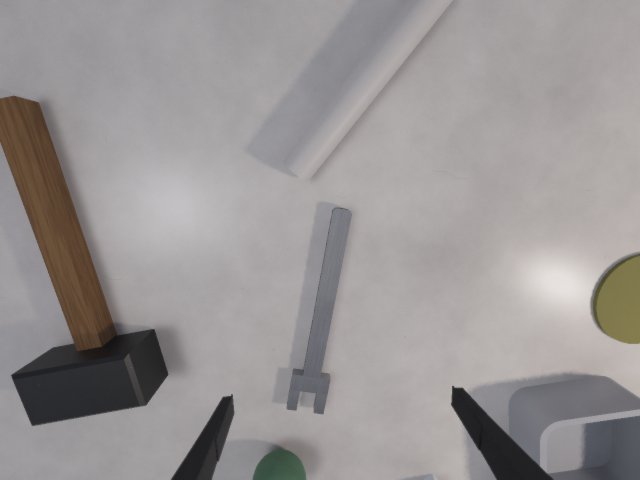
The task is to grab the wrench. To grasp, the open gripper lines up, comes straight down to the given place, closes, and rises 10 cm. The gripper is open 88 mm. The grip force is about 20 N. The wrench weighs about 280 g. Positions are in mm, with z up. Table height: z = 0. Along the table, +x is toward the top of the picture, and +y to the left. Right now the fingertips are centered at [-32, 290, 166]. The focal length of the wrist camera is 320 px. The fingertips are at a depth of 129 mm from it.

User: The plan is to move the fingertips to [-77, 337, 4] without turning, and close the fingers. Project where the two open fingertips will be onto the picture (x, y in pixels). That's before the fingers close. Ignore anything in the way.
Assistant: [227, 325] and [322, 322]

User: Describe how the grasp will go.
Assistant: A finger hits the wrench on the way in.
